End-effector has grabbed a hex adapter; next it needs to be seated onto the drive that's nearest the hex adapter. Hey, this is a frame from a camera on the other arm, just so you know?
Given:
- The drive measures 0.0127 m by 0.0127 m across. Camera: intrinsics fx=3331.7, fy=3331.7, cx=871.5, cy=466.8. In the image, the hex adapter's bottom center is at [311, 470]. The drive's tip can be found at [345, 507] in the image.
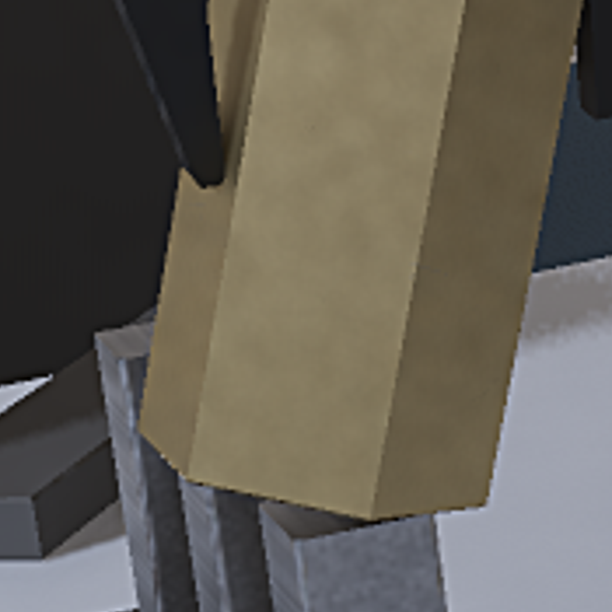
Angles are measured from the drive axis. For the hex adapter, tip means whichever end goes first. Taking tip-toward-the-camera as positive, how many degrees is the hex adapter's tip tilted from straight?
3 degrees
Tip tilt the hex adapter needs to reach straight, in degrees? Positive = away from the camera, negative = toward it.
+3°
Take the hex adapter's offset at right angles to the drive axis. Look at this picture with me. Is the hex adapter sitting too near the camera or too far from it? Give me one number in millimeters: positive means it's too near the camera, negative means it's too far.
+2.0 mm
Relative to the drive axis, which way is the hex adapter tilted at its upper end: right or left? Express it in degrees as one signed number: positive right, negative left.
17
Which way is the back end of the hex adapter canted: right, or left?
It's canted right.
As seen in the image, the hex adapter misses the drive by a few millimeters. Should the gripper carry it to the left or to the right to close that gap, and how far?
To the right, 2.5 mm
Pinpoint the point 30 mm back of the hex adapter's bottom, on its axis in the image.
[372, 129]
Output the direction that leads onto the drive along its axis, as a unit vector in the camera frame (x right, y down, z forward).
[0.08, 0.95, 0.31]
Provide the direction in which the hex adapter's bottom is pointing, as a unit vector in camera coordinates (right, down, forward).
[-0.20, 0.96, 0.20]
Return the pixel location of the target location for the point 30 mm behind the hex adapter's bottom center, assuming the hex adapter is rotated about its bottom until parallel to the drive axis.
[263, 129]
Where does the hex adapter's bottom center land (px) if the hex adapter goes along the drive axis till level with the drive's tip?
[318, 518]
